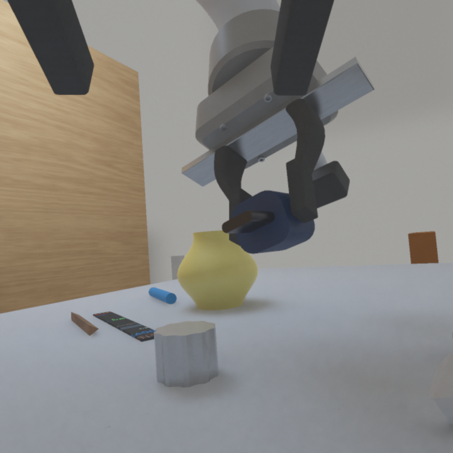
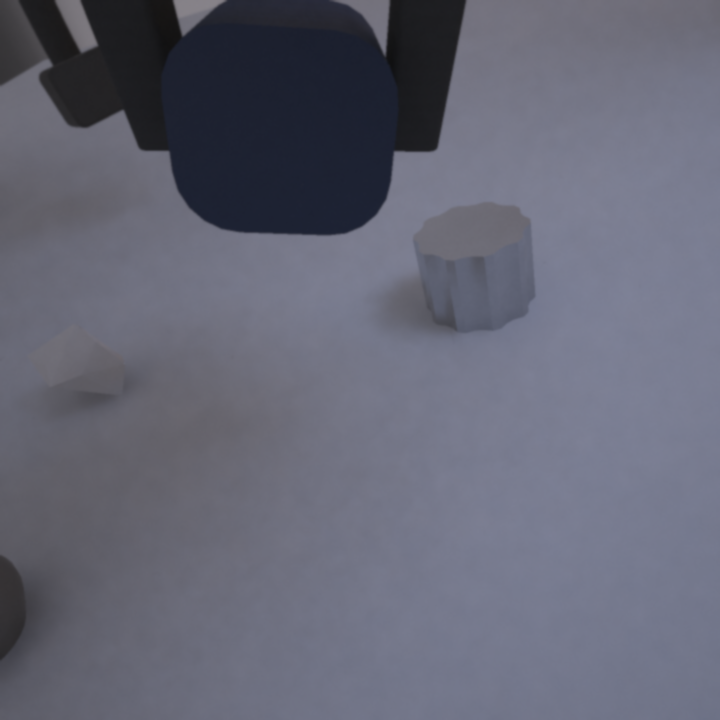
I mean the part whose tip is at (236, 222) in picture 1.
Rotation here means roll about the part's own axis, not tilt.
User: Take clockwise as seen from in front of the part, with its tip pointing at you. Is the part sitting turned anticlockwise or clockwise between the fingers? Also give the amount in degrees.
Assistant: 3 degrees anticlockwise
